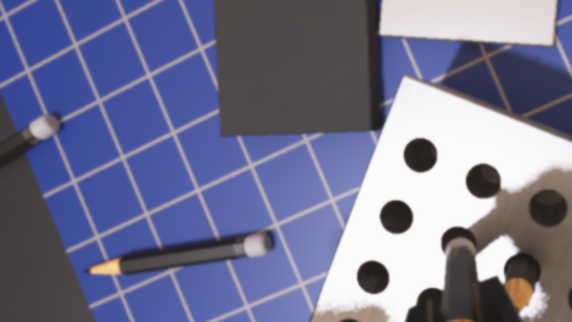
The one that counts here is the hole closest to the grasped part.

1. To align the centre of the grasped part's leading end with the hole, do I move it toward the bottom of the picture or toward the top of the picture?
up
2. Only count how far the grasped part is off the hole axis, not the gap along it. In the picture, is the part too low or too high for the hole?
It's too low in the picture.
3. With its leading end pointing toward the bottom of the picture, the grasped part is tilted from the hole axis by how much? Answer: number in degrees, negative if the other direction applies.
-1
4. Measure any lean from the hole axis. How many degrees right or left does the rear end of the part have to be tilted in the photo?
8° left.
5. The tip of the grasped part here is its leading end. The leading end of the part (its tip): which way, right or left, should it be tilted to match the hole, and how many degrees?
Right, 8°
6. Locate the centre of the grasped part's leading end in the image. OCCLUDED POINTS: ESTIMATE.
x=460, y=252
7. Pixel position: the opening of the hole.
x=458, y=243
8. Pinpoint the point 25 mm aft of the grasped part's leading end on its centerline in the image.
x=461, y=276
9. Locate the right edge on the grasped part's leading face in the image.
x=472, y=252
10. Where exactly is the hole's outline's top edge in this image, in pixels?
x=458, y=225
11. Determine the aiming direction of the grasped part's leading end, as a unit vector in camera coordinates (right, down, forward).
[0.04, -0.07, 1.00]
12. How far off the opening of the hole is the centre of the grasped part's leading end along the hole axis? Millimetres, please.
Can't tell exactly from nearly end-on: probably 0 to 13 mm. A look from the side would help.
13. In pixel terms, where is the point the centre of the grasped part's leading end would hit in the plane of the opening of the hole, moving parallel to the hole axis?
x=461, y=250
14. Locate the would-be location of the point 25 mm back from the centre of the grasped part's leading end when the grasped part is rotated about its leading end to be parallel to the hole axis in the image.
x=446, y=274
